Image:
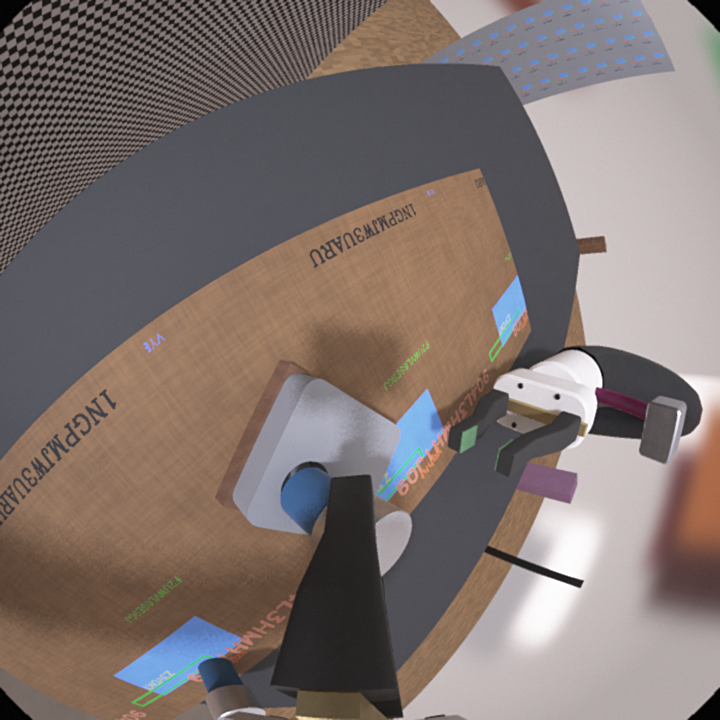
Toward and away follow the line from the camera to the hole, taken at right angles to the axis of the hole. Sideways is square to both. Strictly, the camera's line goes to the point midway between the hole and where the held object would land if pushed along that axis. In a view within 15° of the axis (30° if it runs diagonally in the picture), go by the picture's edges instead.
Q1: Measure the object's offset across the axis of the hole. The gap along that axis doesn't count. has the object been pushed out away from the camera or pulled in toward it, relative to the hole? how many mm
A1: pulled in toward the camera, 3.1 mm
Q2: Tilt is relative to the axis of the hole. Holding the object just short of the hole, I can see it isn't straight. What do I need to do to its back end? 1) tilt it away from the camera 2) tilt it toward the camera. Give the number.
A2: 2
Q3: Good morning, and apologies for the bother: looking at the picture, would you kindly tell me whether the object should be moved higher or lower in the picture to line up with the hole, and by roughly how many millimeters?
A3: Higher, by 2.5 mm
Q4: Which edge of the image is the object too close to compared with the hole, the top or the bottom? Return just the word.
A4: bottom
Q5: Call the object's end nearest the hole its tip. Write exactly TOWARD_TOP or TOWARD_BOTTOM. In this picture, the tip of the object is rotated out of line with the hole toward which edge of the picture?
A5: TOWARD_TOP
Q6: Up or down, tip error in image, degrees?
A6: Up 2°
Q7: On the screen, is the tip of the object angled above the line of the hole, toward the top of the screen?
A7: Yes
